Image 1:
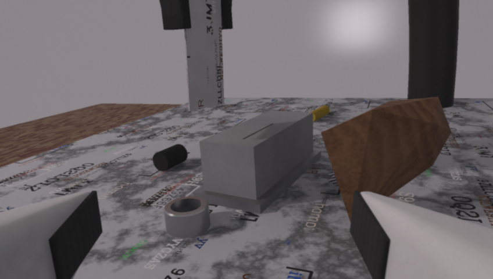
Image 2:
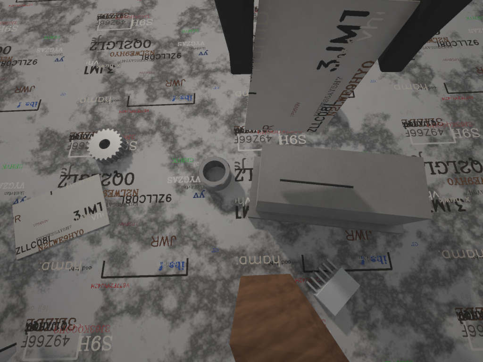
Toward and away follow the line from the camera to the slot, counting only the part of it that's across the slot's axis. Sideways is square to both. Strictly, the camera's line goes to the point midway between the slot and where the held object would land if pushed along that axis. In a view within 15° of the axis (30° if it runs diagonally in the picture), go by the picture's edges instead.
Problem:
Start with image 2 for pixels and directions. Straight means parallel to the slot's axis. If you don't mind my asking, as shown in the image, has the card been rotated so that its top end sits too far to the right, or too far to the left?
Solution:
Its top end sits 4° too far to the right.
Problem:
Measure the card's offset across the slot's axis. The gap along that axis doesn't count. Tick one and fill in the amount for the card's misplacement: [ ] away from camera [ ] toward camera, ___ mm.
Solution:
Away from camera, 13 mm
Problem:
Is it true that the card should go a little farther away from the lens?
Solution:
No
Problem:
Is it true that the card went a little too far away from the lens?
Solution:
Yes
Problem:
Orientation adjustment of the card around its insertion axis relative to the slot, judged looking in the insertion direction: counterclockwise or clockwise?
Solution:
clockwise
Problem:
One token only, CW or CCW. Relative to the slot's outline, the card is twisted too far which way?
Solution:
CCW
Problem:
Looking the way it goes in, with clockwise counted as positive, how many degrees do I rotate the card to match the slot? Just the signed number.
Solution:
+6
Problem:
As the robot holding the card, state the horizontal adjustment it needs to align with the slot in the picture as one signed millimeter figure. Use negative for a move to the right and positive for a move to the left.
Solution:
-39 mm
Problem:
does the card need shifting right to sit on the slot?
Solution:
yes
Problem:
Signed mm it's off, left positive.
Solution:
39 mm
